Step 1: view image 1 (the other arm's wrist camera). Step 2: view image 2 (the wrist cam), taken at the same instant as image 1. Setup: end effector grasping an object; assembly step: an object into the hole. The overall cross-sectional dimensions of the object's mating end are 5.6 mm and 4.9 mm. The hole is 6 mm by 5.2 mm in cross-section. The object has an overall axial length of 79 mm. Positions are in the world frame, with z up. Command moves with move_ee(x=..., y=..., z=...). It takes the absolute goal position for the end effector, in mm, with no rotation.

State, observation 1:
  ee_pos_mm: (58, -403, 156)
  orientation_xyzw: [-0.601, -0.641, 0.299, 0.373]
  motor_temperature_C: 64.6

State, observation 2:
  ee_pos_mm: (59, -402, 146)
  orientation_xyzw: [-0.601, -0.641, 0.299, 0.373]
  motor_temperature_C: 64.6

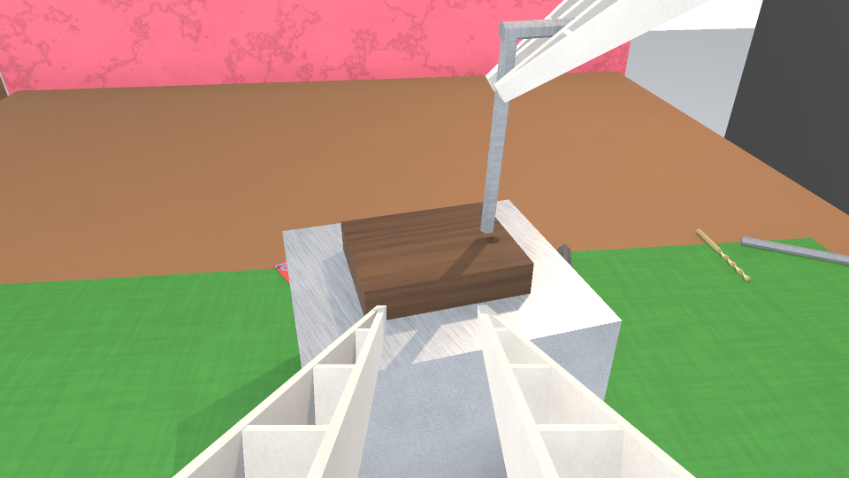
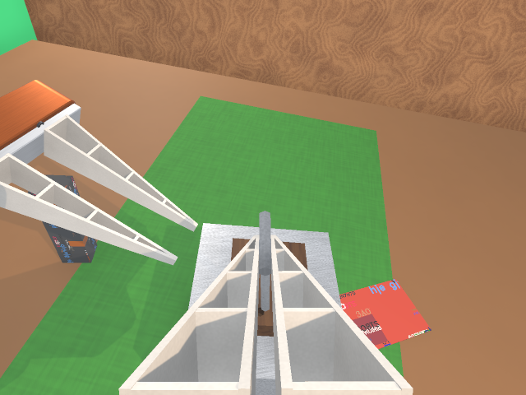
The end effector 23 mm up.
move_ee(x=59, y=-402, z=169)

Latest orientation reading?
[-0.601, -0.641, 0.299, 0.373]

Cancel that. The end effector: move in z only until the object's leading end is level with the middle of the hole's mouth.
move_ee(x=59, y=-402, z=143)

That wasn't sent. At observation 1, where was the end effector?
(58, -403, 156)
